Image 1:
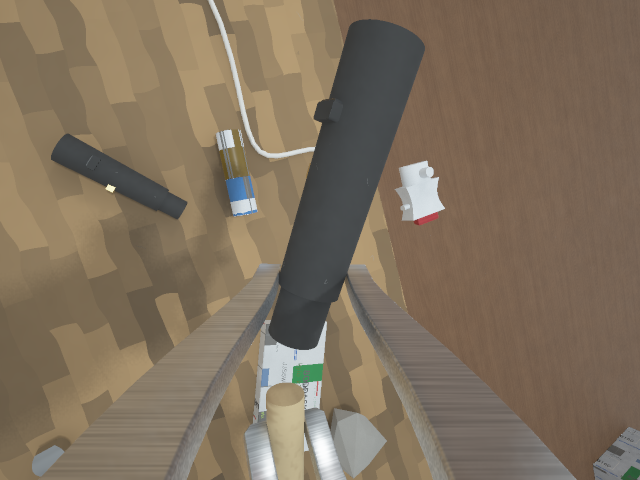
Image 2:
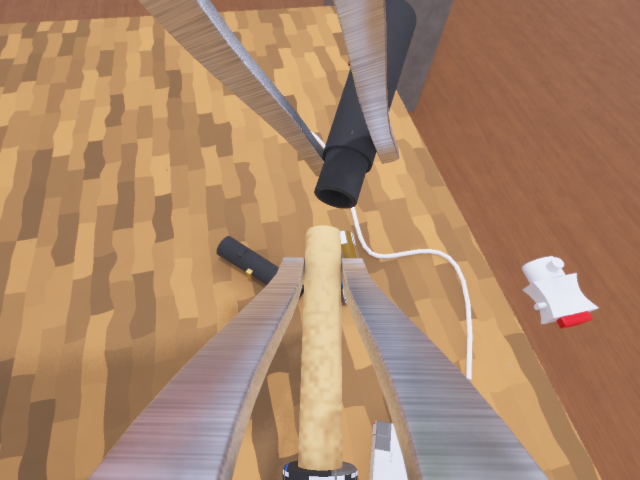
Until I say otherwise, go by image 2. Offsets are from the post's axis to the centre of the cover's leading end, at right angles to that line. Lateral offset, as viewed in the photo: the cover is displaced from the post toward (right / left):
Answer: Right
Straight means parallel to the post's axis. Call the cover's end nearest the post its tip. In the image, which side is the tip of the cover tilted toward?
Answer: Left
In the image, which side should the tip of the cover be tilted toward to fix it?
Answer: Right
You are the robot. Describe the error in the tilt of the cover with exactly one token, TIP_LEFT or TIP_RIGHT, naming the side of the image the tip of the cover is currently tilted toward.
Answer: TIP_LEFT
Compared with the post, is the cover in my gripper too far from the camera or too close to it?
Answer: It's too far from the camera.
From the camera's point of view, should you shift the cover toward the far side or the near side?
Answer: The near side
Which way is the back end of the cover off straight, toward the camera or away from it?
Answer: Toward the camera, by 4°.
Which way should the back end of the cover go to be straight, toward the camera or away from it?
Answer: Away from the camera, by 4°.
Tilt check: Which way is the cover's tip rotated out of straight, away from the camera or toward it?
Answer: The tip is rotated 4° away from the camera.
